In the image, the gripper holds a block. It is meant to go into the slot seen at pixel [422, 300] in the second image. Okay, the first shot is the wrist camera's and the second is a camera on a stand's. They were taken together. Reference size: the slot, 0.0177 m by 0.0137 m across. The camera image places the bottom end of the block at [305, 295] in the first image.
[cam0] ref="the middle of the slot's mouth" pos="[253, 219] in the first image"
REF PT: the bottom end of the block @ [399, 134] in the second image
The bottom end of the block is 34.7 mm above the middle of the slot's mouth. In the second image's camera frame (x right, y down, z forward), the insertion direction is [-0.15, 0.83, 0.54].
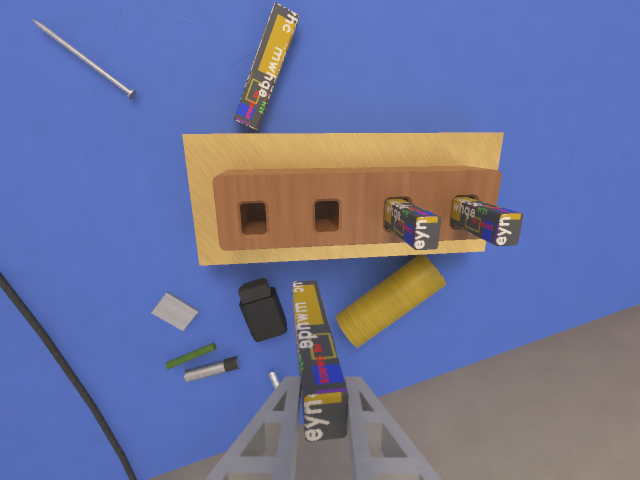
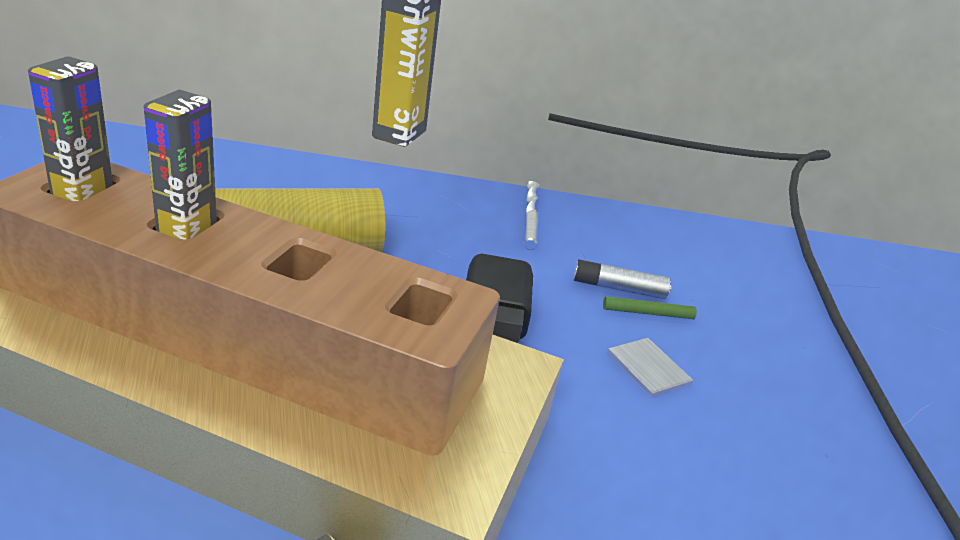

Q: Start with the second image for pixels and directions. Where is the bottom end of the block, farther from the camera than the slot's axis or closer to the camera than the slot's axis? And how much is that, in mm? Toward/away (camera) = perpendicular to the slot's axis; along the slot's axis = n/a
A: Farther, 36.7 mm
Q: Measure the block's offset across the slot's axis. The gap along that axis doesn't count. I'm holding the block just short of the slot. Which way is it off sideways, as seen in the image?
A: Left.
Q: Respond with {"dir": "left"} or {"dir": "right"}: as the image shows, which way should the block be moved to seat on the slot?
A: {"dir": "right"}
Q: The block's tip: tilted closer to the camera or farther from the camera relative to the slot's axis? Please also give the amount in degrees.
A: 0 degrees
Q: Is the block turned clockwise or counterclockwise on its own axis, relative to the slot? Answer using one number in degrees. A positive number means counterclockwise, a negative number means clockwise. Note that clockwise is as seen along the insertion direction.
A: 0
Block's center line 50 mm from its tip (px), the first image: [317, 365]
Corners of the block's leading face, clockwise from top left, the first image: [293, 282], [315, 280], [316, 308], [294, 309]
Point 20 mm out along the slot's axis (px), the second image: [429, 242]
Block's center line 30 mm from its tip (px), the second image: [408, 37]
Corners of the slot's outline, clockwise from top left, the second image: [413, 278], [455, 292], [431, 323], [387, 308]
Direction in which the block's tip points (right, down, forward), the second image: [-0.15, 0.83, 0.54]
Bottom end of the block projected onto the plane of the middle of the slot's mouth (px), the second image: [390, 232]
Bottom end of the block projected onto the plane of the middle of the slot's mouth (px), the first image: [300, 267]
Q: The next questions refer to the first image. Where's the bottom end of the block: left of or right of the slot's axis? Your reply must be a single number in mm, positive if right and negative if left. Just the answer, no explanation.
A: 26.2
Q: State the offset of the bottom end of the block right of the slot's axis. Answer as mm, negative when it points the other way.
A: 26.2
